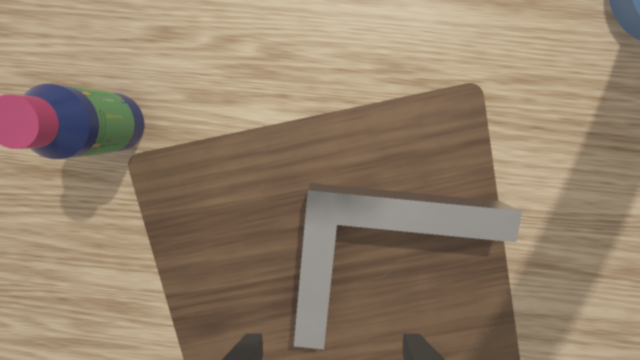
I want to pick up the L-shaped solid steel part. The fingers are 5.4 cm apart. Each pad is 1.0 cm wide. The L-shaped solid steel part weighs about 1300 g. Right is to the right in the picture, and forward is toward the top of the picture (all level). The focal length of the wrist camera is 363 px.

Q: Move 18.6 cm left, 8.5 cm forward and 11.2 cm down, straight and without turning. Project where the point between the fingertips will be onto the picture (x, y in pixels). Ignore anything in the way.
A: [53, 121]

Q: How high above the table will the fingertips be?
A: 3.6 cm

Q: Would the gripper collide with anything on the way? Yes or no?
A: Yes

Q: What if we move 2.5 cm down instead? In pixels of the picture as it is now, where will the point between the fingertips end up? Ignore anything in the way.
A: [331, 310]
